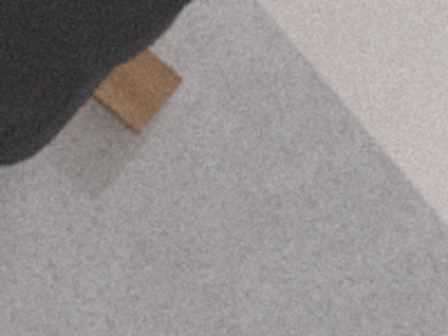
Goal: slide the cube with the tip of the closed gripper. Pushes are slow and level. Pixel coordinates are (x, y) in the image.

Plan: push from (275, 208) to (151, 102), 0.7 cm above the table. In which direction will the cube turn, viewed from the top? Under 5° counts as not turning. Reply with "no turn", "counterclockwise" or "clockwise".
no turn
